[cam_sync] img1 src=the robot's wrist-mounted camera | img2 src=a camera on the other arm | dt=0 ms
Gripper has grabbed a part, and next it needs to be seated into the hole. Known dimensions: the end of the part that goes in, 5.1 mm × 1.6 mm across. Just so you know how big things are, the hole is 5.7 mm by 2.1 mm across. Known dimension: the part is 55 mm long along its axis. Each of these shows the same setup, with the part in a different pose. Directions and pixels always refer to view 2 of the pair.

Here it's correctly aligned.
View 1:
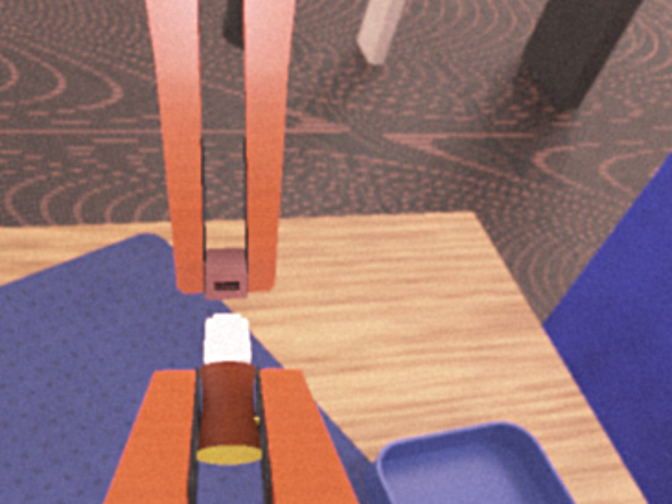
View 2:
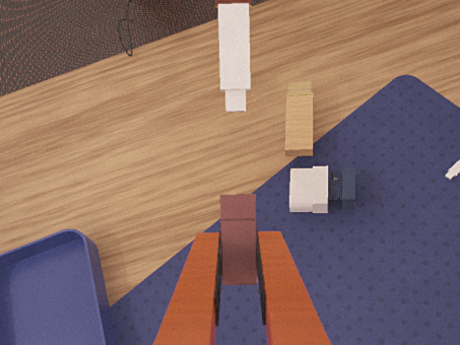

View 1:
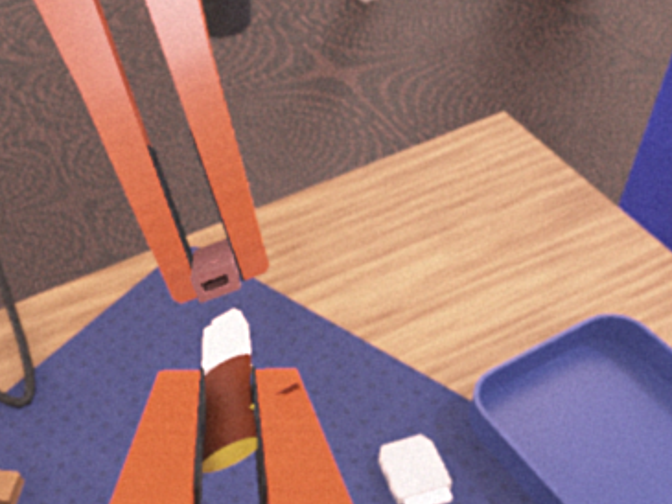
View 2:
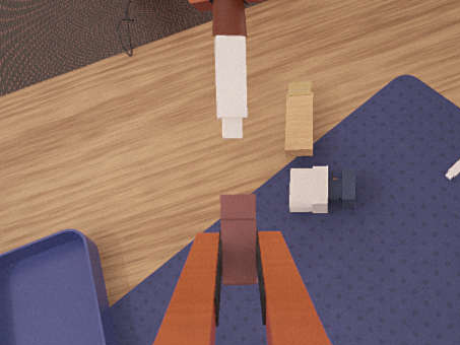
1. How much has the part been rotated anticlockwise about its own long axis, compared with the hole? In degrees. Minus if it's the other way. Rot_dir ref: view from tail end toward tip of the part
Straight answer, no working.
10
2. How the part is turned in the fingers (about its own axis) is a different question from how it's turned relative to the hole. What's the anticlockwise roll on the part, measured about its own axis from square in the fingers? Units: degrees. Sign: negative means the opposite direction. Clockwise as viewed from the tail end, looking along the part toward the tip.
30
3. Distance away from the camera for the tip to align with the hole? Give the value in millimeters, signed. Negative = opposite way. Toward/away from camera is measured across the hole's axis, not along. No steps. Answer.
-3.0
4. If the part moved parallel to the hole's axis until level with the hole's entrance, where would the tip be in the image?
(233, 194)

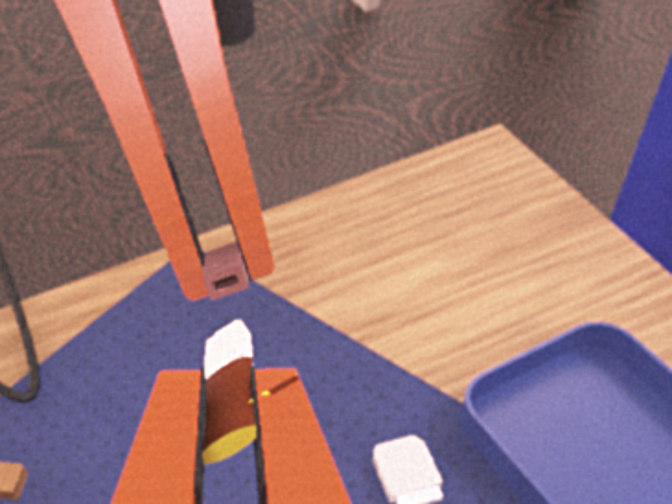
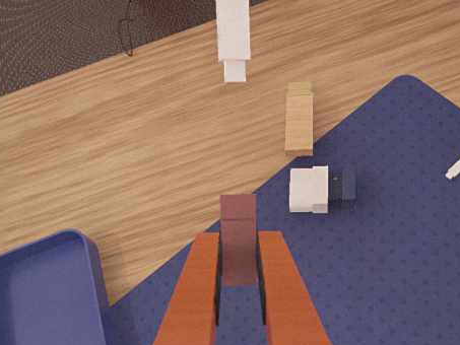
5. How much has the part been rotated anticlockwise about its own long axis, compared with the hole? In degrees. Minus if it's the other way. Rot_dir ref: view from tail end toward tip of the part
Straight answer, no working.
13
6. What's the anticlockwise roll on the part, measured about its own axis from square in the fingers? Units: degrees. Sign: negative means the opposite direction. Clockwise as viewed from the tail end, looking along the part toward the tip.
31
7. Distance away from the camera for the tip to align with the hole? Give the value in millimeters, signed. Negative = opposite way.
-1.1
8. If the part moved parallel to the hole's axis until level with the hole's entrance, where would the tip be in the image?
(237, 194)

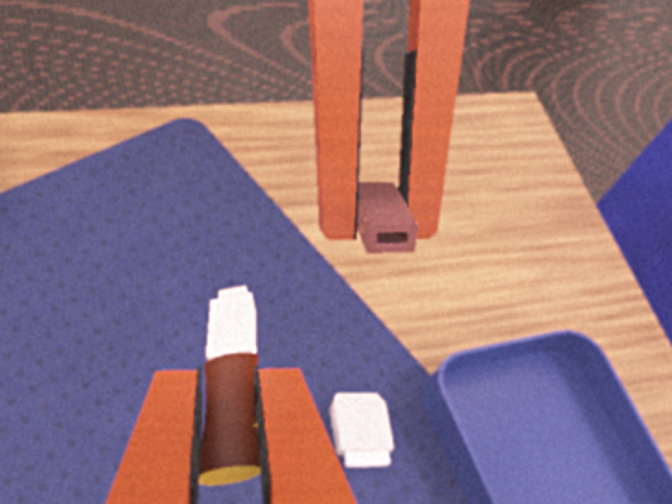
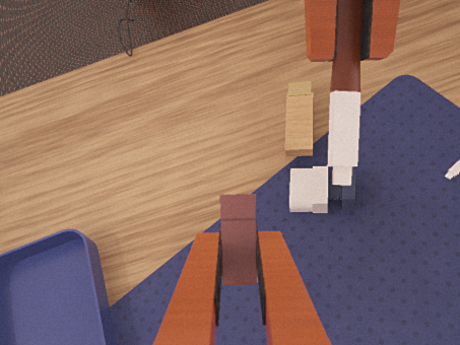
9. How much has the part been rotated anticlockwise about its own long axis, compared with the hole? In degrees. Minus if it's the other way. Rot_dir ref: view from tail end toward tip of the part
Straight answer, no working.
12
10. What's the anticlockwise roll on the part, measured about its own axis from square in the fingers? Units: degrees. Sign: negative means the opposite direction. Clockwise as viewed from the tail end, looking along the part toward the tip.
12
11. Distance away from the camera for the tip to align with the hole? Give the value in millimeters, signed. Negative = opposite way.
-13.2
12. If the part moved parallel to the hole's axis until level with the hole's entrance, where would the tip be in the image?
(341, 191)

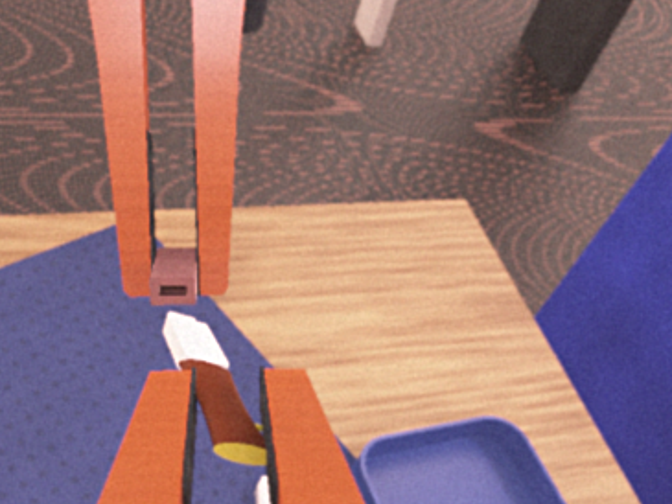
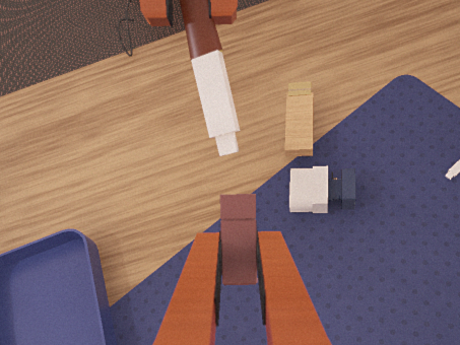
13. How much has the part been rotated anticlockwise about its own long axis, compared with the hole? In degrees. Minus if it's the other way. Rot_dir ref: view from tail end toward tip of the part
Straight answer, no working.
-20
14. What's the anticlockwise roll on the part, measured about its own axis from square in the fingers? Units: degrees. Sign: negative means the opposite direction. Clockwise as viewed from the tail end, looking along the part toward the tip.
-20
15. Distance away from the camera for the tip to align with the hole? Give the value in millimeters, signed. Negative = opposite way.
-2.1
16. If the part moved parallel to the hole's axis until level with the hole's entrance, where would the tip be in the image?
(230, 194)

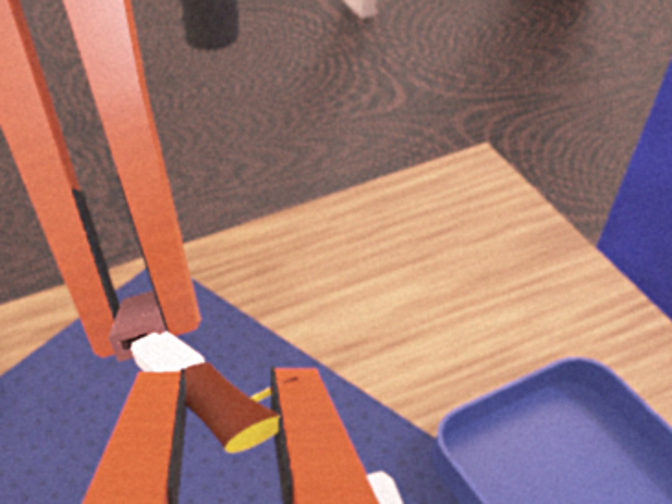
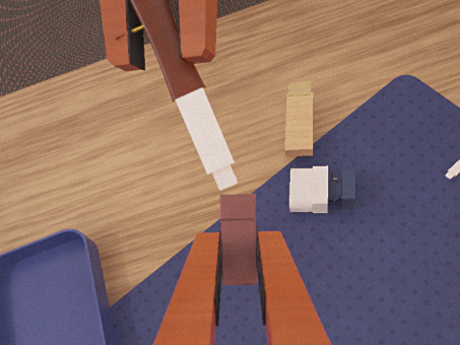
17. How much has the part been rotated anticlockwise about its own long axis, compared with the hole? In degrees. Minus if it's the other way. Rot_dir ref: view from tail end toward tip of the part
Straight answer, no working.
1
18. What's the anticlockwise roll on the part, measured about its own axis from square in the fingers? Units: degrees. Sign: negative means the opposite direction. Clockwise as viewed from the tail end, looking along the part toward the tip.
19
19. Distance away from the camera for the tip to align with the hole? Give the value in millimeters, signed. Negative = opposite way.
0.3
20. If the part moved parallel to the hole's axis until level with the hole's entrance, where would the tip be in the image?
(229, 194)
